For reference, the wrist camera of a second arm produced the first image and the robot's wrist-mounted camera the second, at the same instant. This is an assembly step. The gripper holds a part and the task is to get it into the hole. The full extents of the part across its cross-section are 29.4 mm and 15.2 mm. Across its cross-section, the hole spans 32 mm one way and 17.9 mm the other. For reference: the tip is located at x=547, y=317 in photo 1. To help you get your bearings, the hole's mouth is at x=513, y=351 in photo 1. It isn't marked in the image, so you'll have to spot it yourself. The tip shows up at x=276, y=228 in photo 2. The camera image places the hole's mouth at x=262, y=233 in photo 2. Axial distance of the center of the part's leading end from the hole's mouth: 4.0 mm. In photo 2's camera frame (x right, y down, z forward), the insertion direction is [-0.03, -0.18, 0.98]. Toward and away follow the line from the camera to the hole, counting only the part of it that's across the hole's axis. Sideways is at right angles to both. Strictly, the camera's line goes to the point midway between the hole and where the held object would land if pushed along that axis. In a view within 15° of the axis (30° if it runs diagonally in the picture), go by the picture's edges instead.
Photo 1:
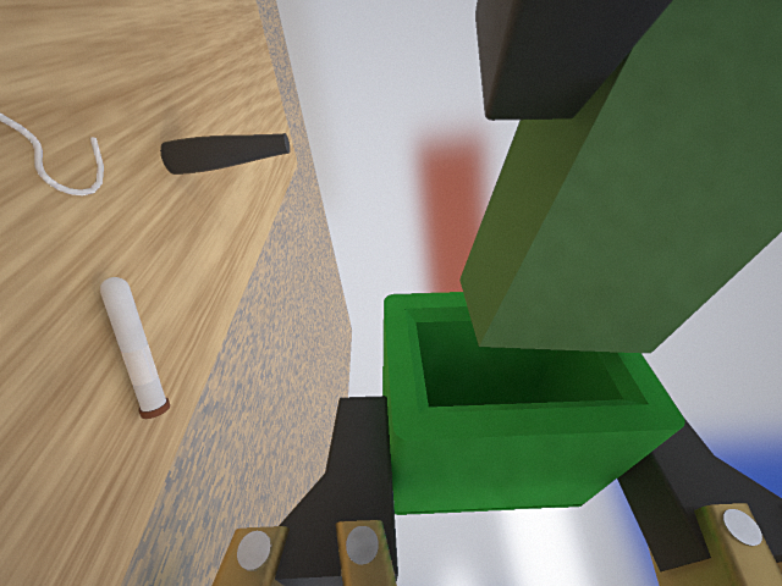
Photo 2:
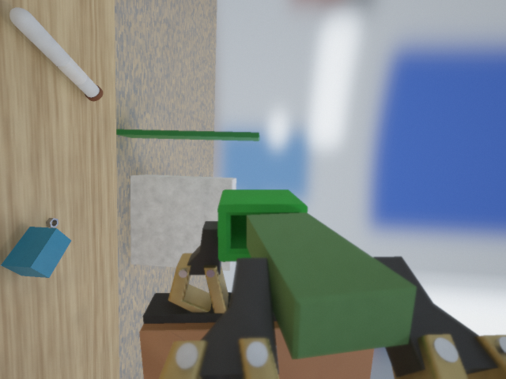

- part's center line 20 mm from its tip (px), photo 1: x=610, y=223
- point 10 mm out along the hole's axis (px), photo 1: x=529, y=313
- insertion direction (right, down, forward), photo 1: [0.01, 0.71, 0.70]
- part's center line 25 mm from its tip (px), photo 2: x=295, y=251
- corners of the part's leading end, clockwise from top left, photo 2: x=248, y=216, x=304, y=213, x=303, y=240, x=248, y=243
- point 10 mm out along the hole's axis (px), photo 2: x=264, y=241
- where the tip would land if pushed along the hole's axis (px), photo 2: x=275, y=225
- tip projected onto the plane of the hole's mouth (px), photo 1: x=540, y=332
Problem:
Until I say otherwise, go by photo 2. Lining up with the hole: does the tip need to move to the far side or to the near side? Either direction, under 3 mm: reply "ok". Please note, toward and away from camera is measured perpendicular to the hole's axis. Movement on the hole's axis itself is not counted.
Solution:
ok
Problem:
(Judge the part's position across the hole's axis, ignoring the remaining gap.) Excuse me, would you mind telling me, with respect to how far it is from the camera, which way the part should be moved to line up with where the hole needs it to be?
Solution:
Farther from the camera
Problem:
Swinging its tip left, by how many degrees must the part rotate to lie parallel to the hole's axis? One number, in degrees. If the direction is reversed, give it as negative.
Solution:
-7
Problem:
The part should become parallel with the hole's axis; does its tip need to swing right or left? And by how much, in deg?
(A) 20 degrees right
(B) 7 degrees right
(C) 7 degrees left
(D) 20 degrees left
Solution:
B
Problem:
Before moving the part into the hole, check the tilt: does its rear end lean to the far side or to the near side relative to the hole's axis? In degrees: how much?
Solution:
3 degrees to the far side
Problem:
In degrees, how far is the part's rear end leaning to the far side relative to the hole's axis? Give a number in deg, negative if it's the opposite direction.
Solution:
3
